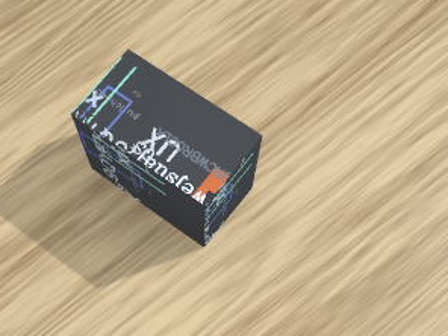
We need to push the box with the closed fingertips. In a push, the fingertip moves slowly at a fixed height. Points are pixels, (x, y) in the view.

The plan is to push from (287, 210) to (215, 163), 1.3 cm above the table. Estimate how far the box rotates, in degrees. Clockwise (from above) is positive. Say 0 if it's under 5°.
-11
